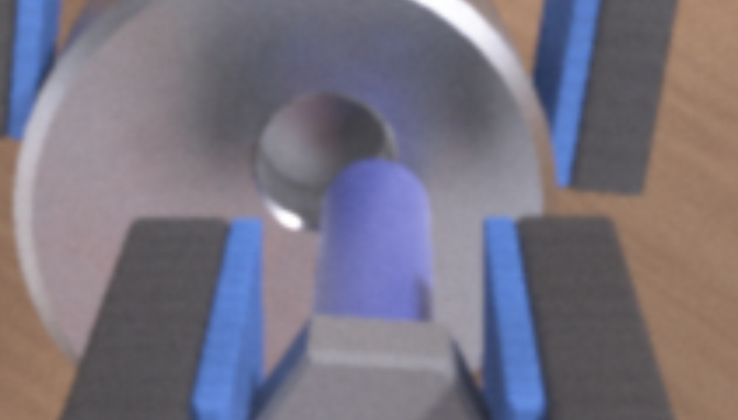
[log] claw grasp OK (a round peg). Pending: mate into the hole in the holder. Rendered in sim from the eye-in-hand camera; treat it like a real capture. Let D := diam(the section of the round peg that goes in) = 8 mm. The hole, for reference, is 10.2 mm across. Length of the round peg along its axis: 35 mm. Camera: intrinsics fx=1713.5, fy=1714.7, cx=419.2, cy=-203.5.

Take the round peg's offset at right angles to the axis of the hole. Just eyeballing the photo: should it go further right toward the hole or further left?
It should go further left.
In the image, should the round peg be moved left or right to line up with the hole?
Left
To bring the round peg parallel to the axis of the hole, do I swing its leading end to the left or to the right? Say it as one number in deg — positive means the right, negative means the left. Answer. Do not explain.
-3
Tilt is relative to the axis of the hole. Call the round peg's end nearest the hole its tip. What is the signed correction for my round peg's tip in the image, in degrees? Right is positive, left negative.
-3°
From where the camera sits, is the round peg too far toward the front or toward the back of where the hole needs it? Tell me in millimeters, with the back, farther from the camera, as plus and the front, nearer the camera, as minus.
+4 mm
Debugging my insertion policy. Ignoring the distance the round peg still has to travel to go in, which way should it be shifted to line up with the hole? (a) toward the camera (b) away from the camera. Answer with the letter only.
a
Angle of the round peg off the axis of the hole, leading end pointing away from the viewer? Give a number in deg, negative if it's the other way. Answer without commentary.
-1
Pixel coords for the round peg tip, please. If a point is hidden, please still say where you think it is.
[375, 210]
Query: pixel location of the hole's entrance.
[325, 162]
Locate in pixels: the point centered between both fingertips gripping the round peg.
[372, 313]
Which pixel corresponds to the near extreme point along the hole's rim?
[319, 96]
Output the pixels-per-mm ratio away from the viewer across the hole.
12.9
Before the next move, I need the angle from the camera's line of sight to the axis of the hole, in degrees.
20 degrees
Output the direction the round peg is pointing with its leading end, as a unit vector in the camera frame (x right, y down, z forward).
[-0.02, -0.17, 0.99]
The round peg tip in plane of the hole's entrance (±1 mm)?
yes
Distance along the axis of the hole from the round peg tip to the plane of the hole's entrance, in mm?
0 mm
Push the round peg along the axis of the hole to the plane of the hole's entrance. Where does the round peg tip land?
[375, 208]
